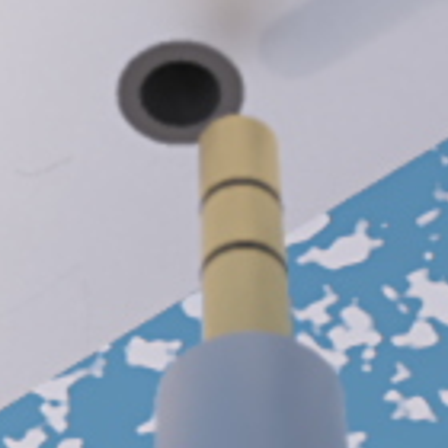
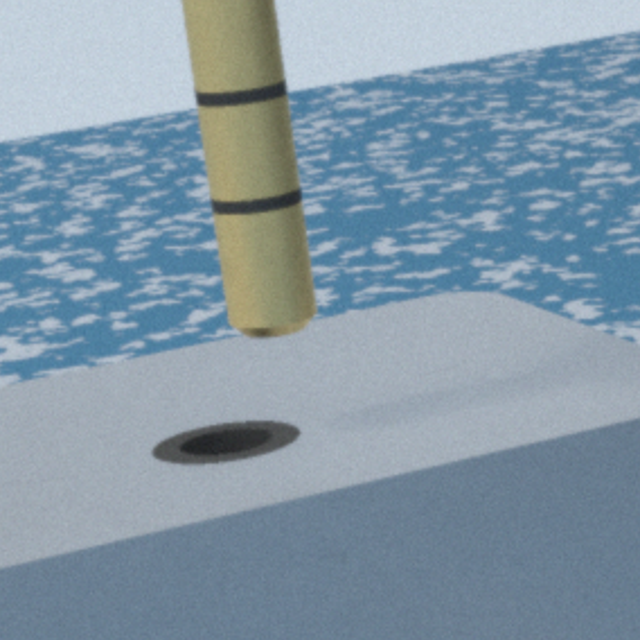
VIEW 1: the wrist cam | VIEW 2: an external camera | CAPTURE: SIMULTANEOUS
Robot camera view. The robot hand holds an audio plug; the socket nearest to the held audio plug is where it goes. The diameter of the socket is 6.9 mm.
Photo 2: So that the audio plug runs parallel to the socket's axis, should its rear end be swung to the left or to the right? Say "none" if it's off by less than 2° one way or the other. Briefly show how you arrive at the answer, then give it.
Tip at (275, 330)
20 mm back along its center line: (234, 47)
If it were straight, that would be at (234, 47)
The difference has a component of 0.0 px to the right
At about 14.53 px/mm, that's 0.0 / 14.53 = 0.0 mm
Its rear end leans asin(0.0 / 20) = 0° that way
Answer: none

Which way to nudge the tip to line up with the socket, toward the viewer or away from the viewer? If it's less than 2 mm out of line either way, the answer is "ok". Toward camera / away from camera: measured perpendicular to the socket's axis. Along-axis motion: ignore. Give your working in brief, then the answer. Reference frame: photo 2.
Photo 2: tip at (275, 330), socket at (226, 442)
Photo 1: tip at (237, 140), socket at (180, 93)
Let g be the gap along the axis, d the offset away from photo 2's camera, and s the offset to the right in photo 2
s ≈ 4.6 mm
In photo 2 it looks 7.4 mm out along the axis: 0.97 g + 0.25 d = 7.4
In photo 1 it looks 3.8 mm out along the axis: 0.57 g - 0.77 d - 0.28 s = 3.8
Solving: g = 7.8 mm, d = -0.8 mm
Answer: ok

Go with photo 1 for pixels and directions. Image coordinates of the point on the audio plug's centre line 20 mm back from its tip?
(245, 305)

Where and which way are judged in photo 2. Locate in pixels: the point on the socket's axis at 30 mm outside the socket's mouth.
(163, 23)

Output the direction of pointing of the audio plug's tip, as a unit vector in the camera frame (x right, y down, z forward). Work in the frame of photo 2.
[0.11, 0.94, 0.33]

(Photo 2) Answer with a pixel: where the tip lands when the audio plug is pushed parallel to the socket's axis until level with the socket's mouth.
(290, 436)

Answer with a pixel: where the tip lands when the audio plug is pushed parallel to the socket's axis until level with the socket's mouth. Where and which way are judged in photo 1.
(235, 84)
